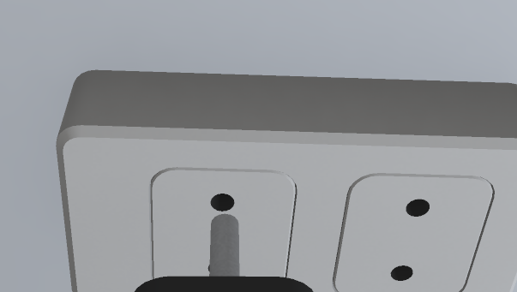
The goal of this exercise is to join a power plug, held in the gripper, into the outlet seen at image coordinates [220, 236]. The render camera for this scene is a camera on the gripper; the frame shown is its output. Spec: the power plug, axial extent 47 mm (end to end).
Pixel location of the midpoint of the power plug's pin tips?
(224, 264)
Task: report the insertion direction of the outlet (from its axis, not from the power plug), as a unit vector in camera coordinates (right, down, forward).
[0.00, -0.56, 0.83]
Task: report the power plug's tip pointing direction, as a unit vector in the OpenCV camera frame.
[0.01, -0.55, 0.83]
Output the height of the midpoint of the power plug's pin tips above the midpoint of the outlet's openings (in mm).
26 mm
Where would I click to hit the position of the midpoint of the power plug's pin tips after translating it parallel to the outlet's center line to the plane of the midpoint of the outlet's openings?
(224, 164)
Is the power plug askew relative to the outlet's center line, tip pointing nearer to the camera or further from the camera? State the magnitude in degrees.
0°
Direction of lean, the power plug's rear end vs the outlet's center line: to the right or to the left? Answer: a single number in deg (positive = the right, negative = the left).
0
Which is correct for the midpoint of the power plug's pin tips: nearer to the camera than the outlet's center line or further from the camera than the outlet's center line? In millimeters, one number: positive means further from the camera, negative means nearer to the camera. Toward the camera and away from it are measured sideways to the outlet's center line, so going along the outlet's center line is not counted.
-19
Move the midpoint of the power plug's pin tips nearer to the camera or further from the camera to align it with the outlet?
Further
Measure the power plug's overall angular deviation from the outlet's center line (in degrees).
0°
